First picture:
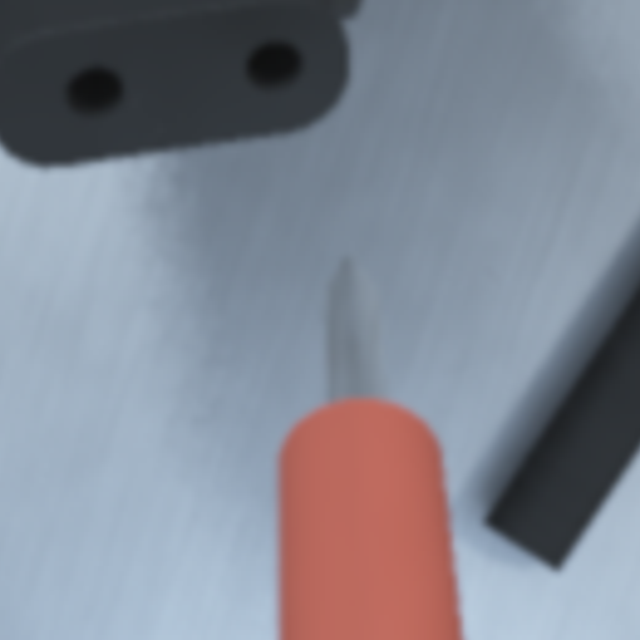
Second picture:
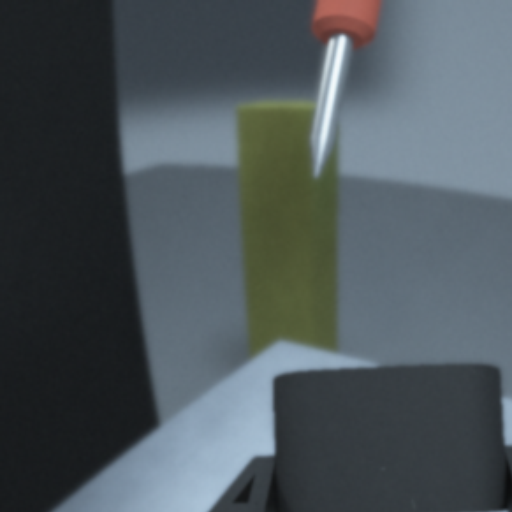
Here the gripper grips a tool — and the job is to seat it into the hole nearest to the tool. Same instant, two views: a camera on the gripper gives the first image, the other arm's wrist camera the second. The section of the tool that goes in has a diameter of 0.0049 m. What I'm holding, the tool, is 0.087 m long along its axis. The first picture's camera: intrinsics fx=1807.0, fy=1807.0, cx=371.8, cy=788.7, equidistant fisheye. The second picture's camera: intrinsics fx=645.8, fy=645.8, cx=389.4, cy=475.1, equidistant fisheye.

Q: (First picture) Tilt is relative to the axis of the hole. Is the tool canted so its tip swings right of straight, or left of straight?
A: Right
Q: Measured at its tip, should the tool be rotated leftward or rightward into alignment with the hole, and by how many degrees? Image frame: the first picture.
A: Leftward, 8°
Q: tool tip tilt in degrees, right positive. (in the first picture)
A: 8
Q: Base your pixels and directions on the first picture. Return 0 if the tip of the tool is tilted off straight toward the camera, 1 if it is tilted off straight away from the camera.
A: 1
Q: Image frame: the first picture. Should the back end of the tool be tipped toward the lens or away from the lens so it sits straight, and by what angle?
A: Away from the lens, 9°
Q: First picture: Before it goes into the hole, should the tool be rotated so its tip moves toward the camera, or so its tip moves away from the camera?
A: It should be rotated so its tip moves toward the camera.
